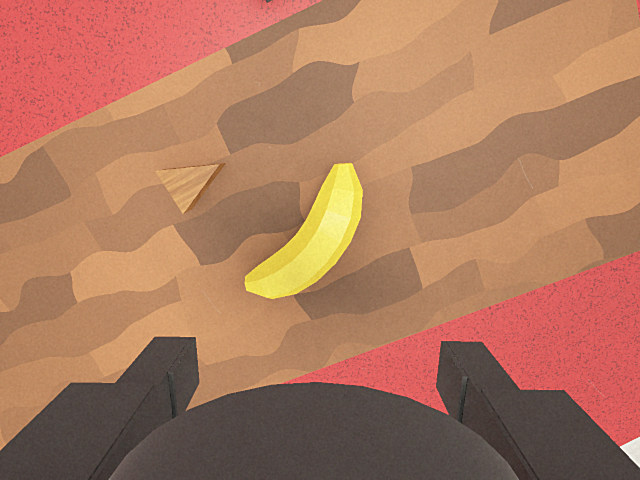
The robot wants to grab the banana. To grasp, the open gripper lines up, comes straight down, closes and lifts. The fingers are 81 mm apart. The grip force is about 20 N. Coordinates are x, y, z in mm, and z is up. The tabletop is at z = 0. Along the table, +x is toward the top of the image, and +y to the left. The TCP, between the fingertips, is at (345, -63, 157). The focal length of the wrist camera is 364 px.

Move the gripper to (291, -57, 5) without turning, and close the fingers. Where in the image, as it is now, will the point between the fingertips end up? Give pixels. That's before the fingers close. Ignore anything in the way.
(312, 308)

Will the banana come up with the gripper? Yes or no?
No
